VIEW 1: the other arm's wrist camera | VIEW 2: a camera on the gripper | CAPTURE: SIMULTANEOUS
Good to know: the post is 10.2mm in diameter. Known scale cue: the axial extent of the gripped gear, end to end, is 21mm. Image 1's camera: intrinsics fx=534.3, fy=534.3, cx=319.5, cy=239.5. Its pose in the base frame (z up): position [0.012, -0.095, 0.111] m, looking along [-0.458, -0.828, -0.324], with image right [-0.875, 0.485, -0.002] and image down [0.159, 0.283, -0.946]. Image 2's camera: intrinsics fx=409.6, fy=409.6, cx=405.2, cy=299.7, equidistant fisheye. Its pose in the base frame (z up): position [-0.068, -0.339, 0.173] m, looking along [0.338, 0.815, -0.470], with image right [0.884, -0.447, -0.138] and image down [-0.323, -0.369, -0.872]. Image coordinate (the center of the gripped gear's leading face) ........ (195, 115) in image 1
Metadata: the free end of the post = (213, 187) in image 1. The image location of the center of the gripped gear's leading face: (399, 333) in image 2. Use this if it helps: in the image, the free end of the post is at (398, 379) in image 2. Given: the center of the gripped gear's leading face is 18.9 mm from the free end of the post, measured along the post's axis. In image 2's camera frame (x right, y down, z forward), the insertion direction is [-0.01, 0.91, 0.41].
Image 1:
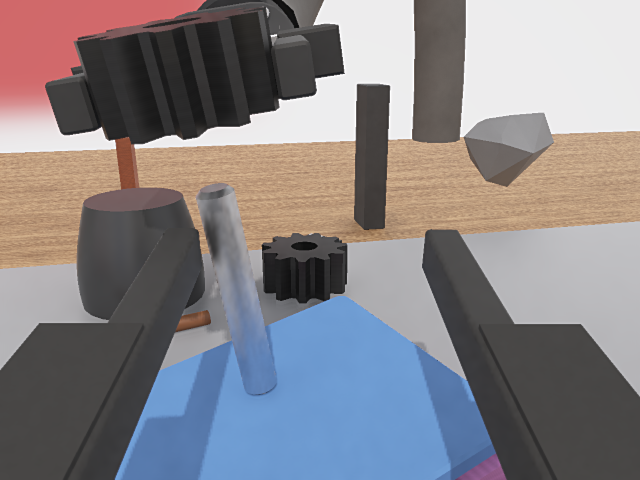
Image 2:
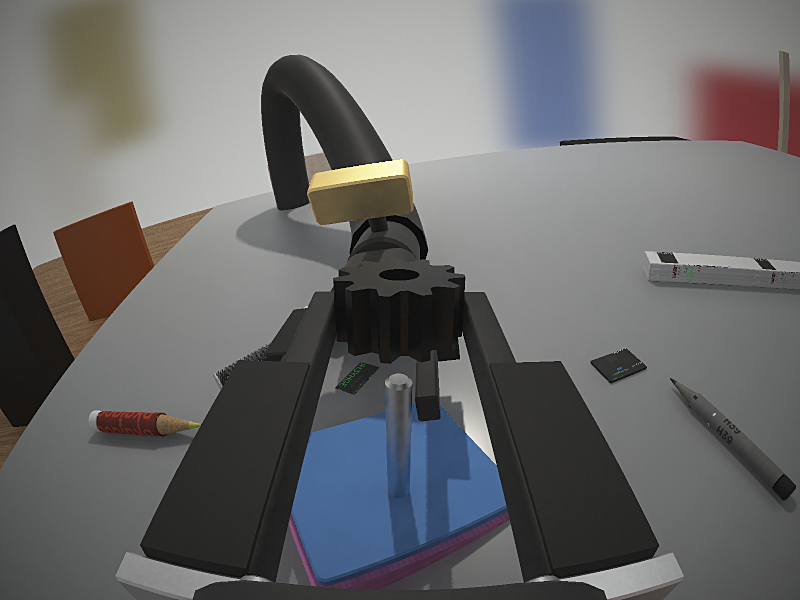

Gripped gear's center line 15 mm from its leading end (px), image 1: (179, 51)
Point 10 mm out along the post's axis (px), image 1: (204, 150)
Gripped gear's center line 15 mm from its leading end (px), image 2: (399, 292)
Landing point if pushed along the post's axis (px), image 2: (399, 378)
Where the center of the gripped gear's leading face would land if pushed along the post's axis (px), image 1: (212, 188)
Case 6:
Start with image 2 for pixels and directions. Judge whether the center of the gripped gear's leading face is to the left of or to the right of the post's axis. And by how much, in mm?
0.2 mm right
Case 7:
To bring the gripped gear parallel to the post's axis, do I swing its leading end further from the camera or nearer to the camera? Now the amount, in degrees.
4 degrees further
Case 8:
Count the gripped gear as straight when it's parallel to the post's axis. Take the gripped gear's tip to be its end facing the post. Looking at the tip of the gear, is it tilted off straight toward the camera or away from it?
Toward
